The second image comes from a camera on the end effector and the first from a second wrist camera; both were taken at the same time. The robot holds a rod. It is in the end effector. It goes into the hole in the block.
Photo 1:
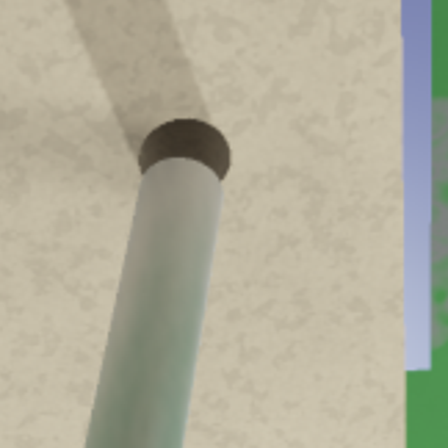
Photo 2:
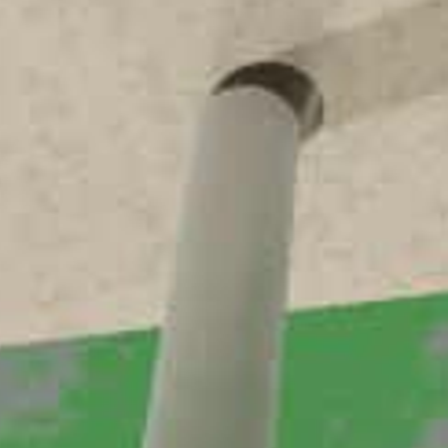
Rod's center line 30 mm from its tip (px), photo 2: (220, 350)
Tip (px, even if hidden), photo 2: (248, 127)
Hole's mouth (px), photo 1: (184, 159)
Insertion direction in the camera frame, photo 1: [-0.01, -0.71, 0.70]
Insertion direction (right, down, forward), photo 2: [-0.01, -0.71, 0.70]
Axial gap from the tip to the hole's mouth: 2.5 mm

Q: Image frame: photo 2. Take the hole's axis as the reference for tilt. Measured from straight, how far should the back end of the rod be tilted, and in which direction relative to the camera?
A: 8°, away from the camera

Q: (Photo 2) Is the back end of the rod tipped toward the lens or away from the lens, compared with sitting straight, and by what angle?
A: Toward the lens, 8°
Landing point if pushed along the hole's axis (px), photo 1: (181, 172)
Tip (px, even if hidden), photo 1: (182, 186)

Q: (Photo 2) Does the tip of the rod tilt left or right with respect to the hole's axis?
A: Right
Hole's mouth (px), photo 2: (266, 109)
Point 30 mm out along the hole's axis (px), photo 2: (273, 376)
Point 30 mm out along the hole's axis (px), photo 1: (196, 356)
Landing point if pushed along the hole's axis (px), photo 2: (248, 107)
